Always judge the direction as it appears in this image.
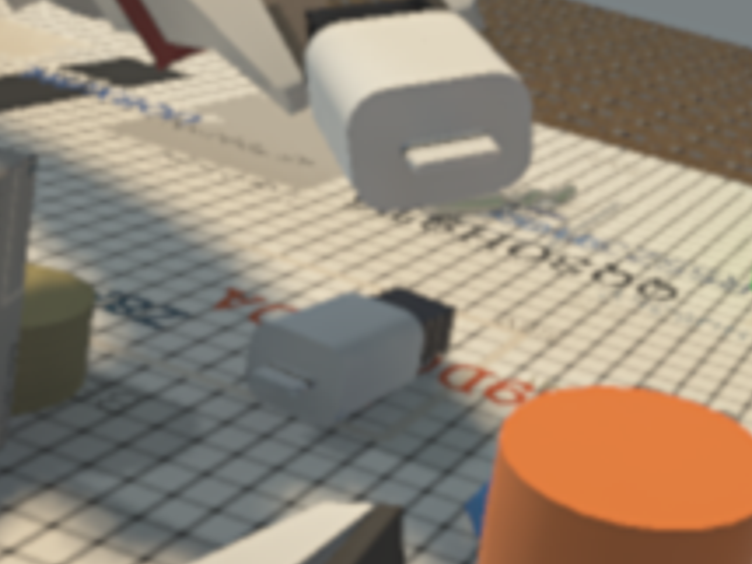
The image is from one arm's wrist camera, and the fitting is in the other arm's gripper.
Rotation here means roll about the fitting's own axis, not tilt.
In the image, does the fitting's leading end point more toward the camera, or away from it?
Toward

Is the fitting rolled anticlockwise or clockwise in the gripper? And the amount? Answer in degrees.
Clockwise, 18 degrees
